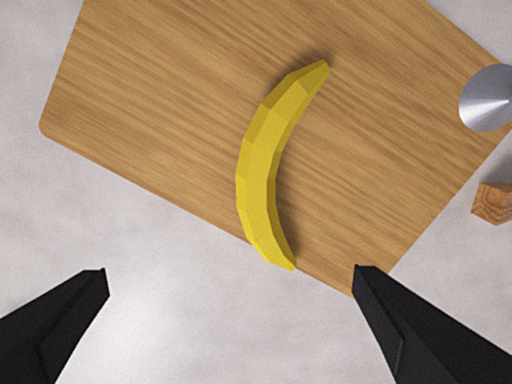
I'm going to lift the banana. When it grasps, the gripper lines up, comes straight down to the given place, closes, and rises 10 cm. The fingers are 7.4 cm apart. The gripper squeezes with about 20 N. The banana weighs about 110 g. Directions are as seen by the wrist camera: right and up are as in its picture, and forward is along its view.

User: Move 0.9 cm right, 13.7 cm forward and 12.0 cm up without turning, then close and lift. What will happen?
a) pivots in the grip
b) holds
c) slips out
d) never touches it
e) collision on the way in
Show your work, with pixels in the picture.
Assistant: Open fingertips: (210, 70) and (306, 70)
Their height above the table: 1.3 cm
Way in: a finger hits the banana at (307, 76).
Answer: e
